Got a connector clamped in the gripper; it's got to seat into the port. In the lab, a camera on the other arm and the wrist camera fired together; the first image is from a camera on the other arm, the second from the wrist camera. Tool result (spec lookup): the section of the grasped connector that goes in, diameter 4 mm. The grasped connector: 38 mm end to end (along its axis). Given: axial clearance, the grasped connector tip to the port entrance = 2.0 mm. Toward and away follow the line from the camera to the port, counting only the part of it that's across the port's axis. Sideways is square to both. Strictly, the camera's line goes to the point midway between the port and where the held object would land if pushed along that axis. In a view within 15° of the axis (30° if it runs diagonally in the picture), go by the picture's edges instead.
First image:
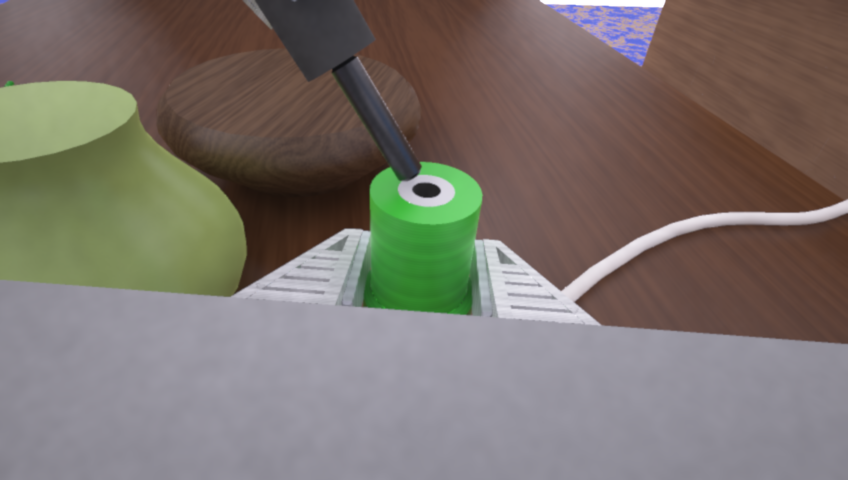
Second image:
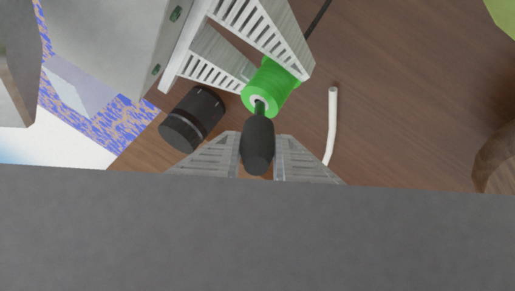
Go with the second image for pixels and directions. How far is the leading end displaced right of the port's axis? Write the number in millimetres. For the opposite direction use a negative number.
0.8
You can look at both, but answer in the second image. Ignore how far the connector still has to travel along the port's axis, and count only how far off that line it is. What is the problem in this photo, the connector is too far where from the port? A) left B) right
B
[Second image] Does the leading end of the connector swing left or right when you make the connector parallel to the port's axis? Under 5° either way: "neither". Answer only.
right
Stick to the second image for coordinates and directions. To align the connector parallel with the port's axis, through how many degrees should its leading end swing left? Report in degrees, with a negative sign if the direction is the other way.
-12.9
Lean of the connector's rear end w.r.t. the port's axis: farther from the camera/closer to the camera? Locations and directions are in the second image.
closer
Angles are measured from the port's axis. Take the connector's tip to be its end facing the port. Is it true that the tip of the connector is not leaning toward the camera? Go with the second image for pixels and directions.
Yes
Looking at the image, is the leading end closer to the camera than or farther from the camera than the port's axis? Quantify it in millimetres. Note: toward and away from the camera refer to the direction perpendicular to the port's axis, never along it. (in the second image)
2.2 mm closer
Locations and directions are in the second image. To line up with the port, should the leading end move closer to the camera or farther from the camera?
farther
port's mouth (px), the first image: [426, 190]
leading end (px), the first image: [412, 176]
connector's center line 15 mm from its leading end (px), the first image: [354, 82]
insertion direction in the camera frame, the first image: [-0.07, 0.77, 0.63]
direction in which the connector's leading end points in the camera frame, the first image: [0.48, 0.76, 0.43]
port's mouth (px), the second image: [259, 102]
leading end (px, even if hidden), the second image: [260, 104]
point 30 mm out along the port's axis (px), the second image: [217, 161]
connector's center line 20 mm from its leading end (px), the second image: [258, 131]
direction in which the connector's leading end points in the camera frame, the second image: [0.03, -0.55, 0.83]
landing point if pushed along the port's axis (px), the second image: [262, 101]
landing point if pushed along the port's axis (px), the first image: [411, 187]
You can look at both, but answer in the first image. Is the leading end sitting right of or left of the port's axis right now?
left
